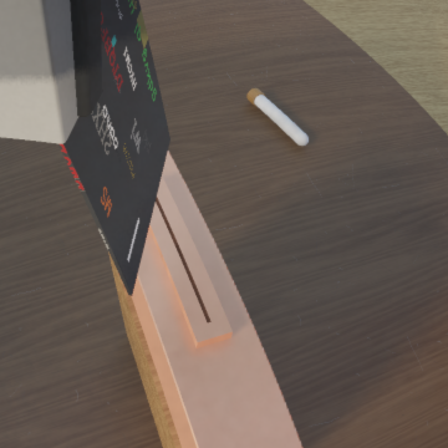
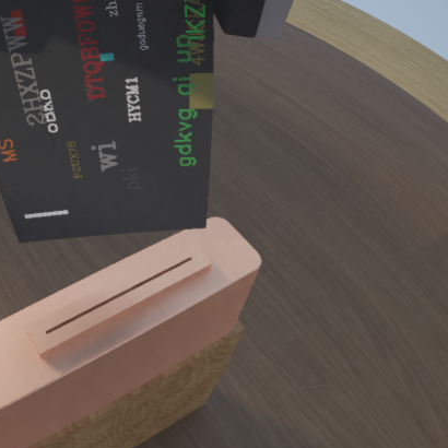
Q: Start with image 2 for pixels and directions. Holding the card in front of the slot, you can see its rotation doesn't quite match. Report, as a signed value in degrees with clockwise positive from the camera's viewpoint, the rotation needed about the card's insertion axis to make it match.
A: -30 degrees
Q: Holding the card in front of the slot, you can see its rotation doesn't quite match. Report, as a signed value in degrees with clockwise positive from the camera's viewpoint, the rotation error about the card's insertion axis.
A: +30 degrees
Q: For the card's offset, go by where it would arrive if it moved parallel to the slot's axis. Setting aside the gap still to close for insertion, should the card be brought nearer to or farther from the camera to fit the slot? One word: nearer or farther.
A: nearer
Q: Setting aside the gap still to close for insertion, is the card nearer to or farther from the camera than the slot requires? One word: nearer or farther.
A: farther
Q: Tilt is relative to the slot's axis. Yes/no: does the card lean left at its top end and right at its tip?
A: yes
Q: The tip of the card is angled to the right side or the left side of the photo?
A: It is angled to the right side.
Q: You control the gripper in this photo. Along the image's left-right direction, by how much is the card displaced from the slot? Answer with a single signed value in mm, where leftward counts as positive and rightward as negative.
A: +2.7 mm
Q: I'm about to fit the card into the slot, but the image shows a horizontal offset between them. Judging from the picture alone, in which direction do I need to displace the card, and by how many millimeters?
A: Right, 2.7 mm.
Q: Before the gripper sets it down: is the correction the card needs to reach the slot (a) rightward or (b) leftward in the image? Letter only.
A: a
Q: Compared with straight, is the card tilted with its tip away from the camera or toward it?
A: It's tilted with its tip toward the camera.
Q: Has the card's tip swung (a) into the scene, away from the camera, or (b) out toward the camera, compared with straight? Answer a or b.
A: b
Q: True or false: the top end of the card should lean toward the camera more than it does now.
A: True
